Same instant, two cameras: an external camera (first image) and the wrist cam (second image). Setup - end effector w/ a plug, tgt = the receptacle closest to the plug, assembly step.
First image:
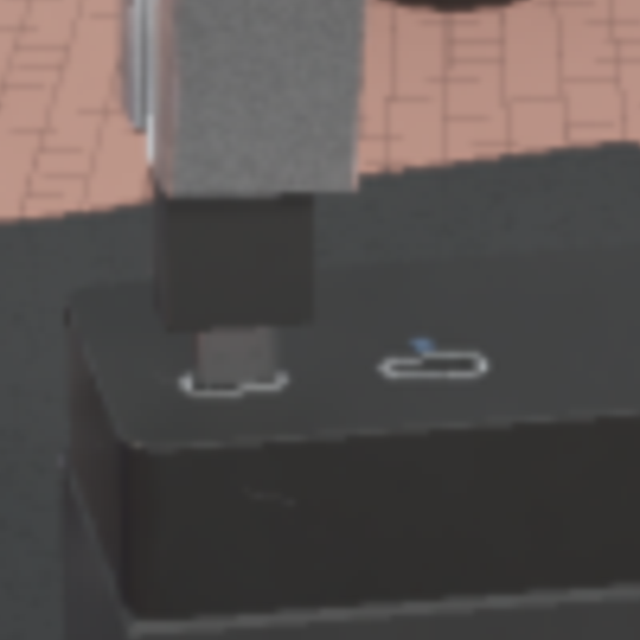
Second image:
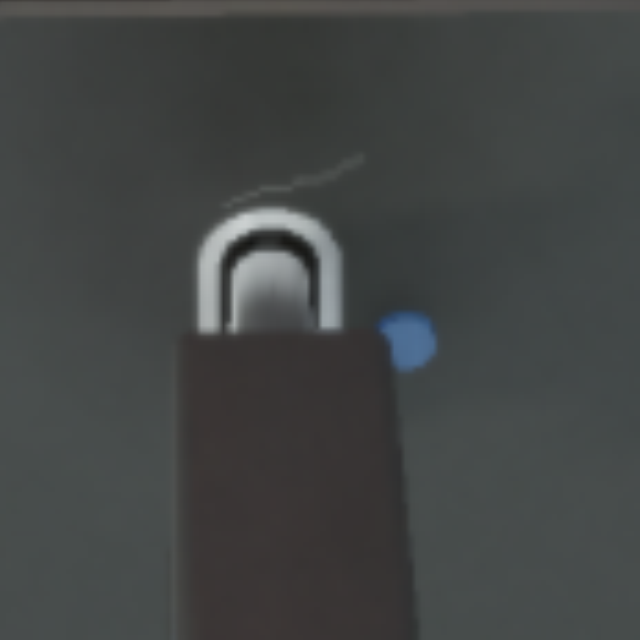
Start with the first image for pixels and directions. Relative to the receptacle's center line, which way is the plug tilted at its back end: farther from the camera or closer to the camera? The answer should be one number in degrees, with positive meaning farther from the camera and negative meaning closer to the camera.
0.0
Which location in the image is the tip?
(235, 380)
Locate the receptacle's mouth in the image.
(233, 382)
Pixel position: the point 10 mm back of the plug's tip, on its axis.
(234, 287)
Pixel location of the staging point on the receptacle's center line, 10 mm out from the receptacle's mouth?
(231, 289)
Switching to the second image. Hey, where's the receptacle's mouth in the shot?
(268, 337)
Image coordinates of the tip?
(268, 346)
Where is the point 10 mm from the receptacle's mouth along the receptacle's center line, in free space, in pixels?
(281, 575)
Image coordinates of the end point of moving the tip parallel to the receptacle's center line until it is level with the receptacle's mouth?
(267, 342)
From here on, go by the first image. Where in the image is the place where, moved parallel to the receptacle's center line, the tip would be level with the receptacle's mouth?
(235, 381)
